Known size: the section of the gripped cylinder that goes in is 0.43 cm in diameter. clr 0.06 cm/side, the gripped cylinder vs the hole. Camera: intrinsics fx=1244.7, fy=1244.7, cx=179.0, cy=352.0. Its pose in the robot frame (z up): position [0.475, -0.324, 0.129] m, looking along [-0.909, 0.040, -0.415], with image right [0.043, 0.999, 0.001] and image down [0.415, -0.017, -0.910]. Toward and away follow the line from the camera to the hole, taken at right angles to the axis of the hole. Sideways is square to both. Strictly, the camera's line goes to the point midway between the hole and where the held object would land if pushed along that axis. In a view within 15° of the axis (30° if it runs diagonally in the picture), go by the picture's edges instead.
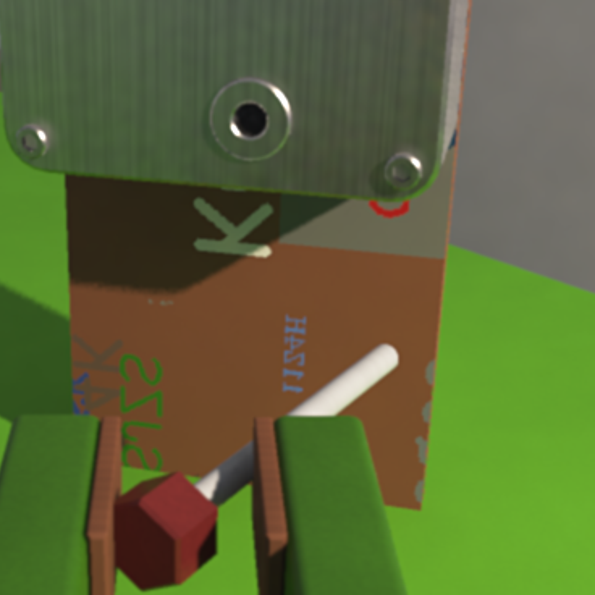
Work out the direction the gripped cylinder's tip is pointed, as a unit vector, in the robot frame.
[-0.80, 0.60, -0.01]
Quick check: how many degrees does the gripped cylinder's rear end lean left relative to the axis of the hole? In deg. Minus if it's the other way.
16
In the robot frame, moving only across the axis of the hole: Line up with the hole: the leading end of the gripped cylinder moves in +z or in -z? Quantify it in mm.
+z, 35.0 mm
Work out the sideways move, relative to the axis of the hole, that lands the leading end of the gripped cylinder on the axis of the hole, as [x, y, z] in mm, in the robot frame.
[-7.8, -22.7, 35.0]
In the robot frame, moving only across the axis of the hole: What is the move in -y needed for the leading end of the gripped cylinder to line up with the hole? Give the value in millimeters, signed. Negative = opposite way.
22.7
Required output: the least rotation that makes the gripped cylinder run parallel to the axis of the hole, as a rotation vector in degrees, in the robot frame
[0, 0, 18]
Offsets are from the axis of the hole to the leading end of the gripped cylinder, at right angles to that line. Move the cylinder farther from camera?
No
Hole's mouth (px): (249, 120)
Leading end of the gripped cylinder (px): (385, 357)
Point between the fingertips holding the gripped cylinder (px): (186, 464)
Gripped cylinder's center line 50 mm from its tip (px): (213, 490)
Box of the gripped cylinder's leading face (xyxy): [373, 344, 398, 369]
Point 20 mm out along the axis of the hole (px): (216, 154)
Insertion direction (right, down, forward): [0.28, -0.40, 0.87]
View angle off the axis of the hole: 19°
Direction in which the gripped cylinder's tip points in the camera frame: [0.56, -0.34, 0.75]
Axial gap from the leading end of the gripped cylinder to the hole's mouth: 4.6 mm
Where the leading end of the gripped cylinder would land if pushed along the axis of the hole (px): (389, 345)
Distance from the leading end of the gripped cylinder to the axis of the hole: 42.4 mm
